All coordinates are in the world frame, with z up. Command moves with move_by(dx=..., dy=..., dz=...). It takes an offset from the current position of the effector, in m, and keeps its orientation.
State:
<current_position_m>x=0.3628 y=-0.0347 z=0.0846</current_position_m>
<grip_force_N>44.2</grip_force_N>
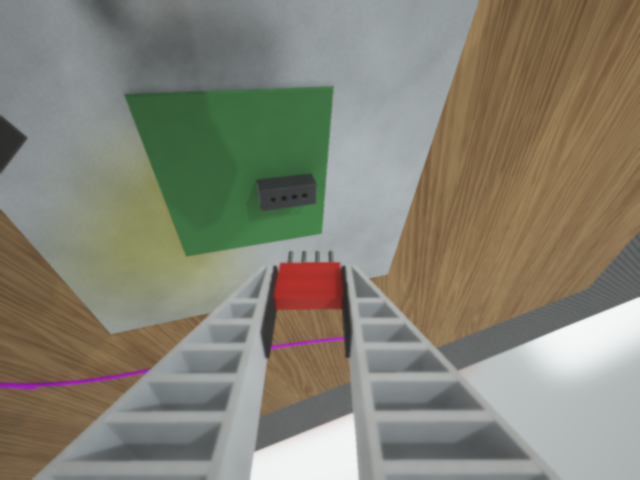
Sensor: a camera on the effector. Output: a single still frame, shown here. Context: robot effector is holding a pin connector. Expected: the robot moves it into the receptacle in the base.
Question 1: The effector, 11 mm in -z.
move_by(dx=0.0000, dy=0.0000, dz=-0.0110)
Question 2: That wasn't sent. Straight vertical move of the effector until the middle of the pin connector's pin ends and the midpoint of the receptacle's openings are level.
move_by(dx=0.0000, dy=0.0000, dz=-0.0387)
